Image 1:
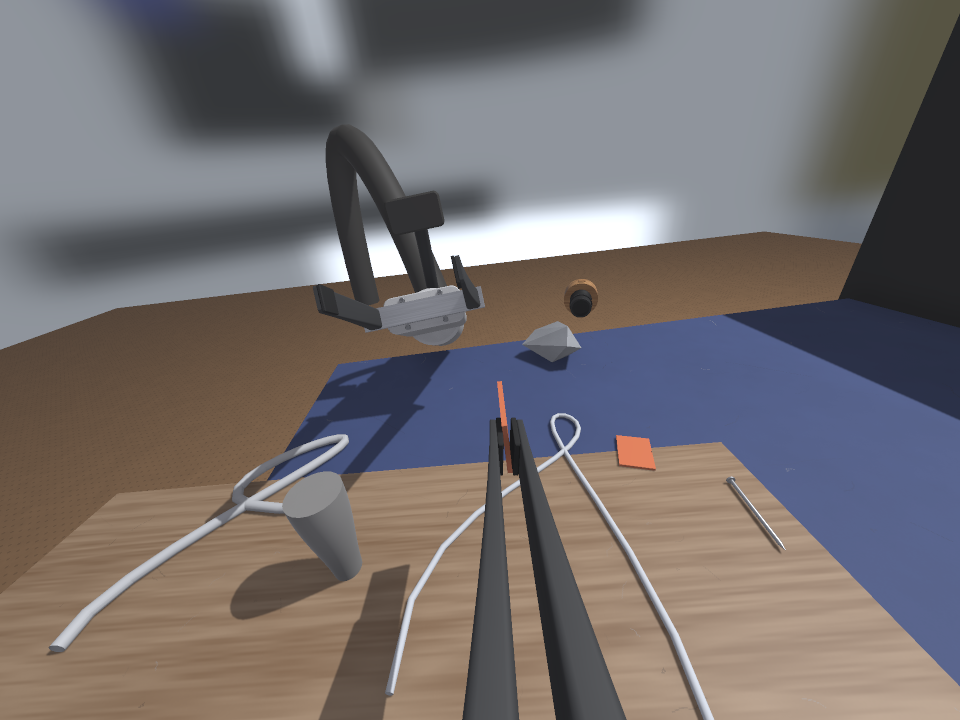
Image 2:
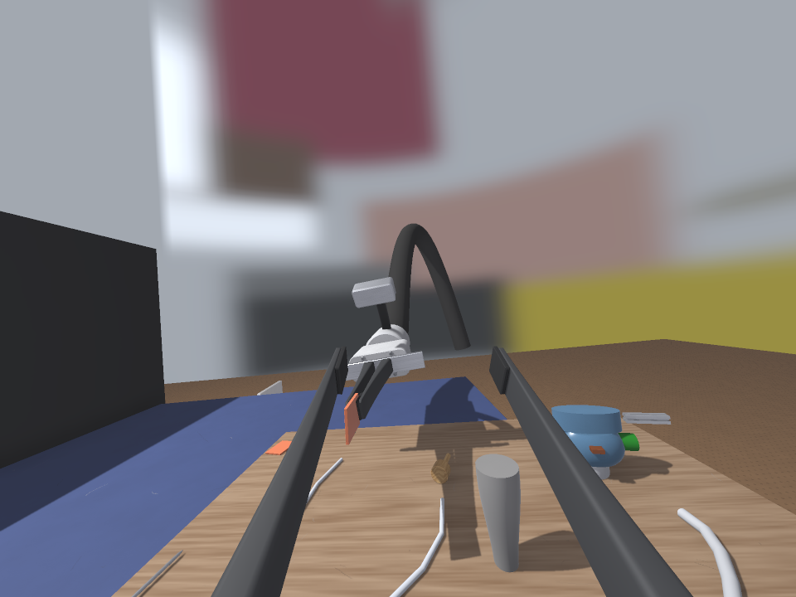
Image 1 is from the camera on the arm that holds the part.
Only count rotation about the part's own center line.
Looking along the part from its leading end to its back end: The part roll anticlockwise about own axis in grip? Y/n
no
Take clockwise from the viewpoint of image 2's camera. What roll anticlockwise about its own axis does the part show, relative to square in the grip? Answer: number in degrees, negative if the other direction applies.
-7
